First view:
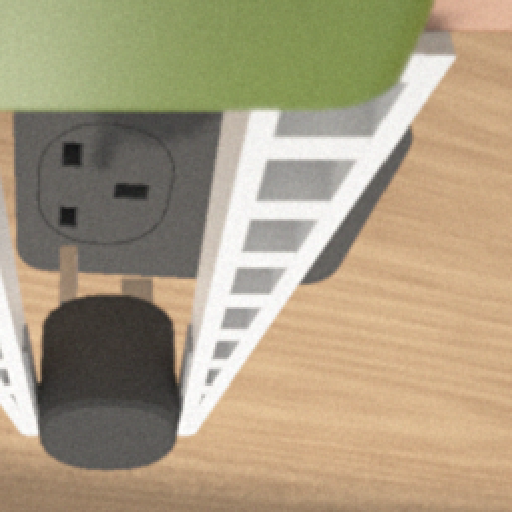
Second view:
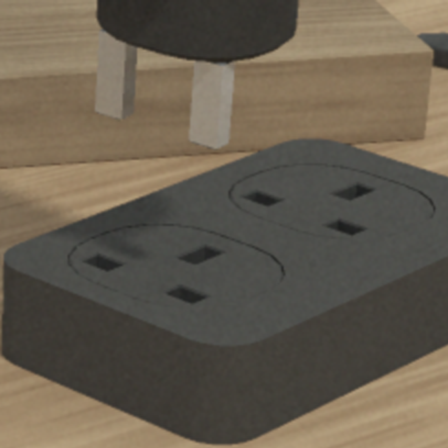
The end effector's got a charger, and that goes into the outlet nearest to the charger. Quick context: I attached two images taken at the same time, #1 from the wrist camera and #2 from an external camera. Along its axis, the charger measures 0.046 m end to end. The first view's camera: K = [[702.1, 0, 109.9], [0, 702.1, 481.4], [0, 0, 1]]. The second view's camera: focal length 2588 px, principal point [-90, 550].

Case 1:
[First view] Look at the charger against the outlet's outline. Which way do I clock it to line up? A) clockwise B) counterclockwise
A

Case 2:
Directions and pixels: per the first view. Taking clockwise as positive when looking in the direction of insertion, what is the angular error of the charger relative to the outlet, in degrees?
-6°

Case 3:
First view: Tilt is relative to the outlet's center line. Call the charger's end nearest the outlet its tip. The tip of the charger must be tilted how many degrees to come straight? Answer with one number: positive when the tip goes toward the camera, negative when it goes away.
-2°

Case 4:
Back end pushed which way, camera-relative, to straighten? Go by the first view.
Toward the camera.

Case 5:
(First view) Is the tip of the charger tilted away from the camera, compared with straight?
No

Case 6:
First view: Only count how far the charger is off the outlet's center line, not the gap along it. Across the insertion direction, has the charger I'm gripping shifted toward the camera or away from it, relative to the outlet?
It has shifted away from the camera.

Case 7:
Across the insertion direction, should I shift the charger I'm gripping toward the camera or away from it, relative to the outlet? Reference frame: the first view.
I should shift it toward the camera.

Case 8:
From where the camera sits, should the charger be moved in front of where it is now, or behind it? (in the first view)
in front
